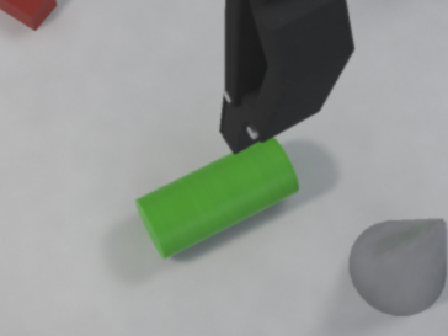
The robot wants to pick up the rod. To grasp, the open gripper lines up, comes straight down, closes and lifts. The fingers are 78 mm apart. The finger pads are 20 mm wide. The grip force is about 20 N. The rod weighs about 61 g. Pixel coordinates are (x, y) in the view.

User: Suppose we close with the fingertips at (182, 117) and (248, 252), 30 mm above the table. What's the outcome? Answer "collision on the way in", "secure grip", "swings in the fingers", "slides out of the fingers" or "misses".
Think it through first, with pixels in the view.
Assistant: Way in: clear.
The fingers overlap it by 3 mm from their tips.
They meet a corner or a slope.
That's too steep for friction to hold.
Answer: slides out of the fingers
